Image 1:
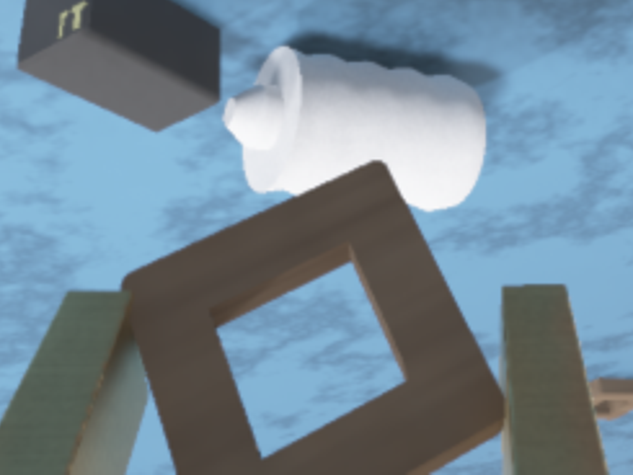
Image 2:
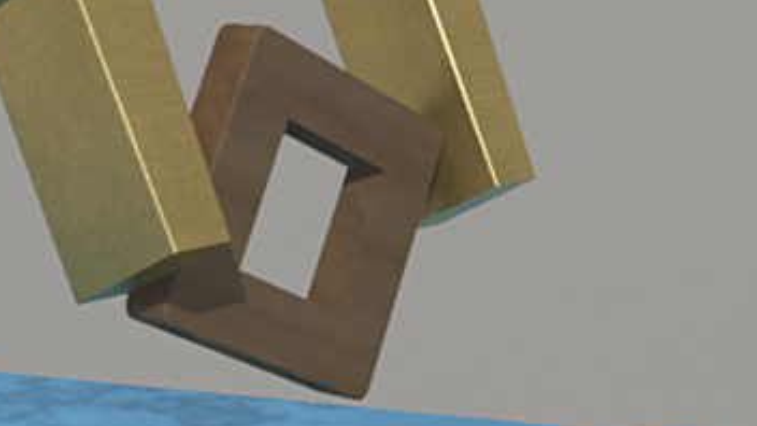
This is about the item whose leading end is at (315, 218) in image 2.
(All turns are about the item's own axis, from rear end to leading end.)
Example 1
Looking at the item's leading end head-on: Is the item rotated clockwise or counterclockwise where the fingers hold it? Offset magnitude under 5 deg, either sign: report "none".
clockwise
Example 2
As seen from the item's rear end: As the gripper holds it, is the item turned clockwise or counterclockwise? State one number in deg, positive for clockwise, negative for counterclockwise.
-26.7
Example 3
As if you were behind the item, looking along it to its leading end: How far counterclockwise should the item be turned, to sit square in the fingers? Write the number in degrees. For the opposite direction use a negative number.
-26.7
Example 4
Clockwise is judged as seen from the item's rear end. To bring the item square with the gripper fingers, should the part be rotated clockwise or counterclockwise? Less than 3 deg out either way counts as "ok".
clockwise
